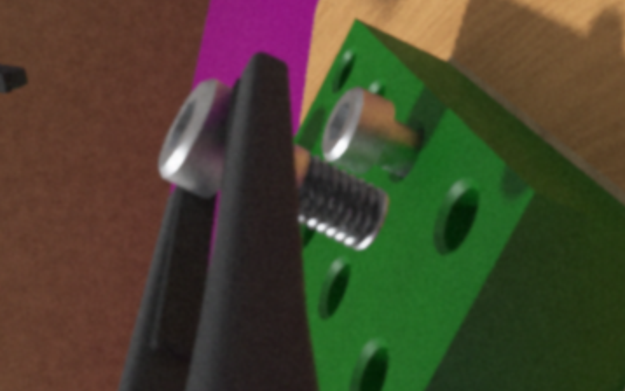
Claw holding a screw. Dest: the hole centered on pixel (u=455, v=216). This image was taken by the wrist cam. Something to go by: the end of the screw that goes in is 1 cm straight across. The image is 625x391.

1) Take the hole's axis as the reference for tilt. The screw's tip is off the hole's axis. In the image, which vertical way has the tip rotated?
Down

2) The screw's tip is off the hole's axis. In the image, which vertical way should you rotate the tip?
Up

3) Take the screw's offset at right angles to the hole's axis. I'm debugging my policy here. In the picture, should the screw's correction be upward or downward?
Upward

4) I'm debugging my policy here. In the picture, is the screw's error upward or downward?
Downward

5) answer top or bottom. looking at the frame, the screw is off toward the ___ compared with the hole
bottom

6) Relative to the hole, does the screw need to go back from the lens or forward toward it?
Back from the lens, 9.4 mm.

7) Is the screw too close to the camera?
Yes.

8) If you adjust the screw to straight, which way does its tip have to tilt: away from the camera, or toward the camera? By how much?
Toward the camera, 2 degrees
